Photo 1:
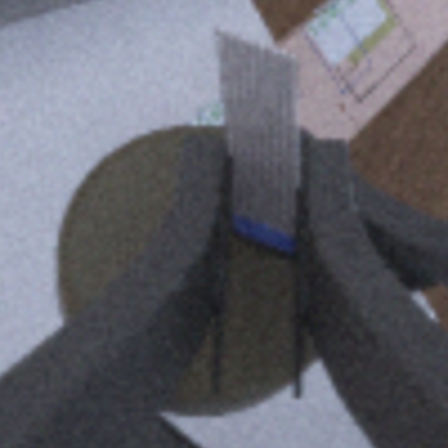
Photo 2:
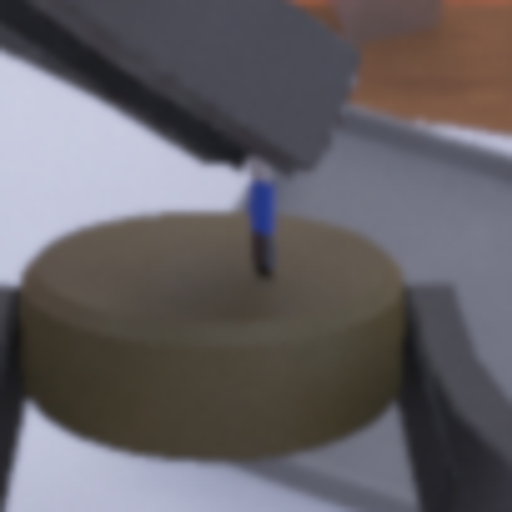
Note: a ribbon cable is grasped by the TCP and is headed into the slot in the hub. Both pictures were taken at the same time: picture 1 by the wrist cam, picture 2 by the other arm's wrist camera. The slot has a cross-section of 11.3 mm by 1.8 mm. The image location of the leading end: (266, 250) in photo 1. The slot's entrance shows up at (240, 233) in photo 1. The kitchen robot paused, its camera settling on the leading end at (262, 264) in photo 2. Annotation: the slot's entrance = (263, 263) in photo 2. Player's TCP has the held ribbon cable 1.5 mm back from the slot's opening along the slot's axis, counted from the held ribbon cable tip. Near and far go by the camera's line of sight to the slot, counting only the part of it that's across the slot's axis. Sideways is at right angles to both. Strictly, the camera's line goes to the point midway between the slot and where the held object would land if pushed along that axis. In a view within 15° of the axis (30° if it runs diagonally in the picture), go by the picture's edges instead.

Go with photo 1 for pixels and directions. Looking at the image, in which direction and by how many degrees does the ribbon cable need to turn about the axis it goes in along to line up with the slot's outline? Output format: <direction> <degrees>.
clockwise 11

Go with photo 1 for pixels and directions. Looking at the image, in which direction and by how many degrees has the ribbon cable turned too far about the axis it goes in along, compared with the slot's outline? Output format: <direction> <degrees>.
counterclockwise 11
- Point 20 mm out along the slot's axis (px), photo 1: (262, 190)
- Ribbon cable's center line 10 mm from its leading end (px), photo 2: (260, 180)
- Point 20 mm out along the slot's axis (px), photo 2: (264, 103)

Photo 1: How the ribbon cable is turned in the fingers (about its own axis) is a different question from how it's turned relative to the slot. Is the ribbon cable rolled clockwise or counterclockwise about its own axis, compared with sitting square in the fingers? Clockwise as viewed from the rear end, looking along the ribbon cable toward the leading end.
Clockwise

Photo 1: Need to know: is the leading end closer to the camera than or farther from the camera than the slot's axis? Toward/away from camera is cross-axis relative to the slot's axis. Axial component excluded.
Closer

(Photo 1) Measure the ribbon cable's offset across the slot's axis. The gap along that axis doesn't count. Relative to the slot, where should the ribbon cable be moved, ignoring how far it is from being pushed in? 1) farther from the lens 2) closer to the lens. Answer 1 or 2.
1
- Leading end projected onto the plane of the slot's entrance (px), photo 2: (262, 276)

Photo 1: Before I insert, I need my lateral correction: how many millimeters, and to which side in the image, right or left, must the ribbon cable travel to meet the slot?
5.0 mm, left

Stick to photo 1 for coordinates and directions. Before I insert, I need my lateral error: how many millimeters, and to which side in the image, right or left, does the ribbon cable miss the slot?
5.0 mm, right
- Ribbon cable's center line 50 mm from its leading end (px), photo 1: (258, 82)
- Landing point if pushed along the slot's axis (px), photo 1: (264, 253)

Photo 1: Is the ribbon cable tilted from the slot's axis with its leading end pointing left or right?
Right

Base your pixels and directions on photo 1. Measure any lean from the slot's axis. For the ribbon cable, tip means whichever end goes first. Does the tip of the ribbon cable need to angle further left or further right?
Further left
